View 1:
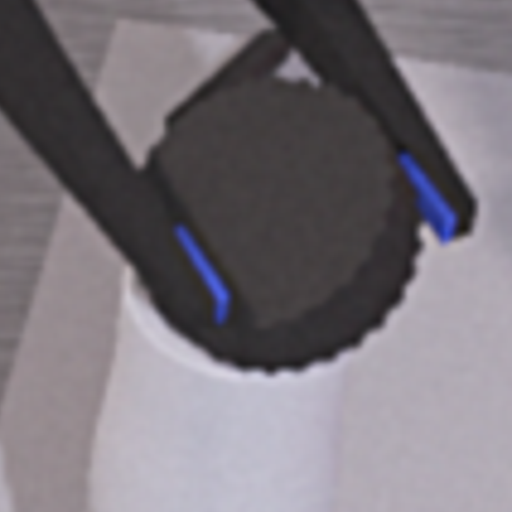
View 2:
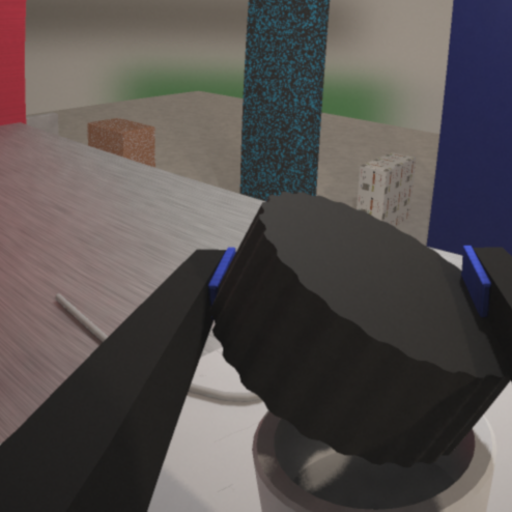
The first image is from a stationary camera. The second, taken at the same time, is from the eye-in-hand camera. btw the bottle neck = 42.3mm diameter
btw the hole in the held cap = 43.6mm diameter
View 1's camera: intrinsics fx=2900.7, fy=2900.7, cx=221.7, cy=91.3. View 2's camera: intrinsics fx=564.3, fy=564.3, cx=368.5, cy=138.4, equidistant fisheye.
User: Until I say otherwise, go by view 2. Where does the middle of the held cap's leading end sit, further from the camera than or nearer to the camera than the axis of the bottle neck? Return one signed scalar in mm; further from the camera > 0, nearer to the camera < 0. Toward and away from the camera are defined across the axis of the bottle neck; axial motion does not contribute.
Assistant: 5.6
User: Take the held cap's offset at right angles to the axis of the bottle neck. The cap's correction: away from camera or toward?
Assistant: Toward the camera.
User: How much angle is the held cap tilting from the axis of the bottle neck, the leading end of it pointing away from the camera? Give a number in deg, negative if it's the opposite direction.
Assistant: -1
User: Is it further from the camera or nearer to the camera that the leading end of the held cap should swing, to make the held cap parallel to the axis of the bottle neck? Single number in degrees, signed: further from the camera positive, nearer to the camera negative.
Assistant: 1
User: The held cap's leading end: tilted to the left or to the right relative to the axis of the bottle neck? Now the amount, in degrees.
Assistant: Left, 29 degrees
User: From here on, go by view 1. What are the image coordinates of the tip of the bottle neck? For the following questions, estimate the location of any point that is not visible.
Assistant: [243, 285]
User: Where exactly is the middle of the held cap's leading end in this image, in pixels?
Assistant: [291, 248]
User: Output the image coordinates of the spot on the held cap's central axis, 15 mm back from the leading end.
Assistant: [262, 209]
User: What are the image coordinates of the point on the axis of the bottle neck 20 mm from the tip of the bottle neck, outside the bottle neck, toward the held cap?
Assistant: [254, 208]
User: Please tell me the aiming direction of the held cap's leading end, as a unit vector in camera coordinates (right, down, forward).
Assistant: [0.35, 0.48, 0.80]
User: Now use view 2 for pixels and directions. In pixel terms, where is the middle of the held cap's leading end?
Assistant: [343, 358]
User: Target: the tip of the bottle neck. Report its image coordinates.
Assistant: [374, 436]
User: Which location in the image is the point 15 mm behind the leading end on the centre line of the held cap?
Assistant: [388, 290]
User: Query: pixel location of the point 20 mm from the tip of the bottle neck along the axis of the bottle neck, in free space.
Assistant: [375, 342]
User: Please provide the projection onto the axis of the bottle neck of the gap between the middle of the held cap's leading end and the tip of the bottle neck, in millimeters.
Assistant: 13.3 mm
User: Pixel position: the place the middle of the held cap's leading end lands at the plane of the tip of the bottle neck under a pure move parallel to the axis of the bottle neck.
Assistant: [345, 417]
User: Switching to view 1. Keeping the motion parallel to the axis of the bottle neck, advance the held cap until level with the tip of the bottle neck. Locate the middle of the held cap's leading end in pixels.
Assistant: [283, 298]
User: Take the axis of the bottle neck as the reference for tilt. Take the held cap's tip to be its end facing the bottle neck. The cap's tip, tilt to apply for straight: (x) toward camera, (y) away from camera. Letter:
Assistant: x
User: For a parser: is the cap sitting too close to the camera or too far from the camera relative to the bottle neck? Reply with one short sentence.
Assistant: It is too close to the camera.
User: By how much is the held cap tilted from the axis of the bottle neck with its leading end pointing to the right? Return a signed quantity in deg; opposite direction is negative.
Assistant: 24
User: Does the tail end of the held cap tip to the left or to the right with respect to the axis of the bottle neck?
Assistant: Left
